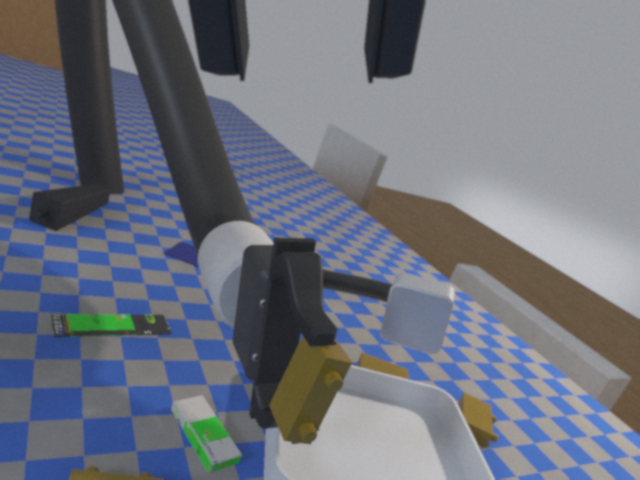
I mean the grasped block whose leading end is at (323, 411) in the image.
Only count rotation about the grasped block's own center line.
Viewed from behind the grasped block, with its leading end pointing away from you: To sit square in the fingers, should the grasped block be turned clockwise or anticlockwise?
clockwise
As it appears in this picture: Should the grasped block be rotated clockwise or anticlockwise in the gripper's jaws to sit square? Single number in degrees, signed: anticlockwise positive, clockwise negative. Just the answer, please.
16
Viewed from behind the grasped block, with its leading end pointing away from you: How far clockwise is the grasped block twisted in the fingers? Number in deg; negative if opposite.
-16
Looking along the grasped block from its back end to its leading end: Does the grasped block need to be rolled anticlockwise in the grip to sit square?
no
